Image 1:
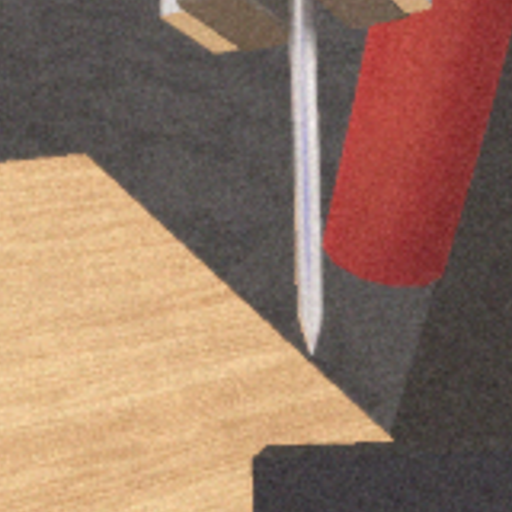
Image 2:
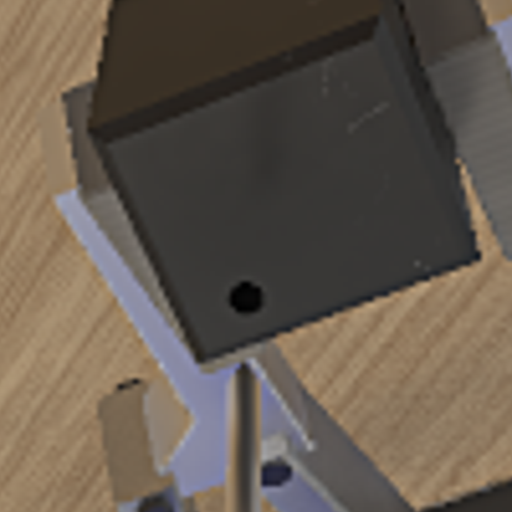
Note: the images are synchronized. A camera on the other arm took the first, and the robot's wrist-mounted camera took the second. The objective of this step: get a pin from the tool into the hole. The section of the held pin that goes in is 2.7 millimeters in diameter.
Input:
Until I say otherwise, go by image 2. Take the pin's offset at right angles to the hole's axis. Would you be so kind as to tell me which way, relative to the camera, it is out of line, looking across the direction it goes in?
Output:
Away from the camera
